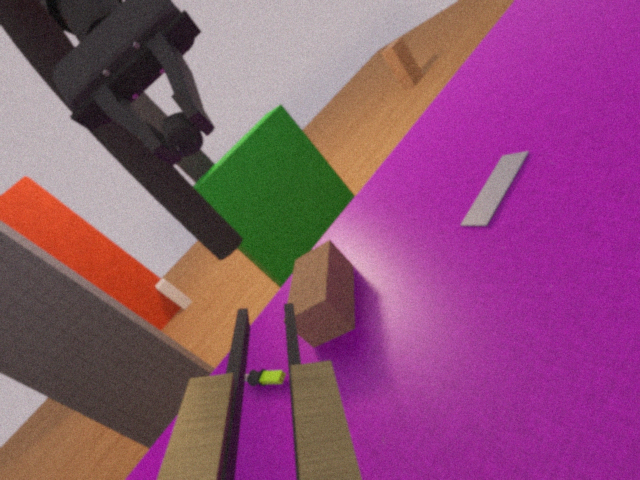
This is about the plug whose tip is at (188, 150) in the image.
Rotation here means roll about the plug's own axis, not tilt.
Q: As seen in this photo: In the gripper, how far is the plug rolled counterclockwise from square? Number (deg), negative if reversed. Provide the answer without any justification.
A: -19
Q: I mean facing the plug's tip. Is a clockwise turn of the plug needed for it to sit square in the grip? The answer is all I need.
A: No
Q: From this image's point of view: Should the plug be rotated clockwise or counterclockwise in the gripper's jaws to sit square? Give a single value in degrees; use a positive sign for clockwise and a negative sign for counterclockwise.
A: -19
